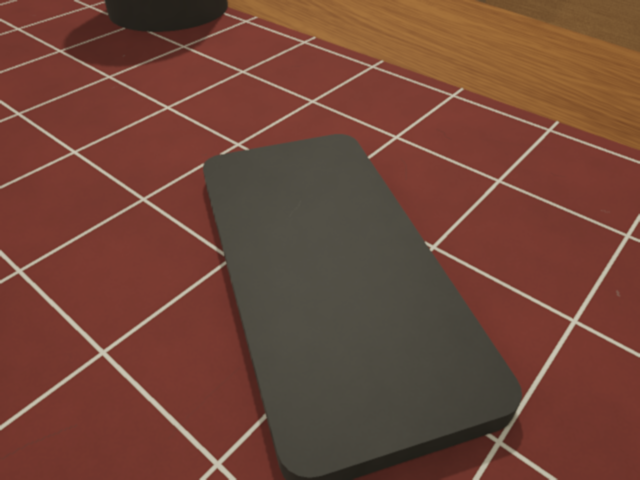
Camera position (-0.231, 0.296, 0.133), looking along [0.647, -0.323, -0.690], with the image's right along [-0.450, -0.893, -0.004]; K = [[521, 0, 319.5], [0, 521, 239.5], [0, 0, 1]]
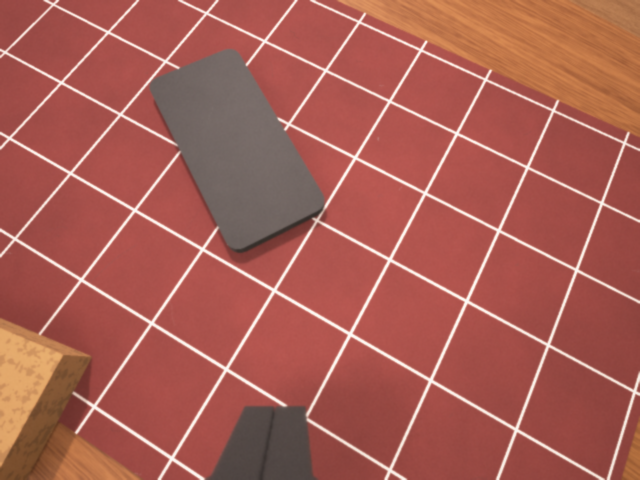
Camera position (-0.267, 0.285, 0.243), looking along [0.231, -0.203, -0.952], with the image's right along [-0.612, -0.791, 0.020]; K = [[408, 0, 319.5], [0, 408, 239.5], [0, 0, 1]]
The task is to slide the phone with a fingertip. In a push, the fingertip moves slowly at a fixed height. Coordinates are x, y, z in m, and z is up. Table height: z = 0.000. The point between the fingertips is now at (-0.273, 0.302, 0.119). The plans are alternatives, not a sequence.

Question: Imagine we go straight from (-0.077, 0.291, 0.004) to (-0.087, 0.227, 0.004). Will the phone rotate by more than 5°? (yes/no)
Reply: yes

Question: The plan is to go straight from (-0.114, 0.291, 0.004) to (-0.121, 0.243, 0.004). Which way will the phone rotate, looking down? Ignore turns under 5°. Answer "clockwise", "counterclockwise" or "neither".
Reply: neither

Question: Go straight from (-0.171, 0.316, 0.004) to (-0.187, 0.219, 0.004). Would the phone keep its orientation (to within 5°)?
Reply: No

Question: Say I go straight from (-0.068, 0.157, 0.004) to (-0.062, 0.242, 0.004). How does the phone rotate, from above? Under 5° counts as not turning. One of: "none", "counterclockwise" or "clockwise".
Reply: counterclockwise

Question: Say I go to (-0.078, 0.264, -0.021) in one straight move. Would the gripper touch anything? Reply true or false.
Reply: true

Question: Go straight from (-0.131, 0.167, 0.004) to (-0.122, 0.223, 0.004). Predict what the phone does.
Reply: It slides along with almost no turn.
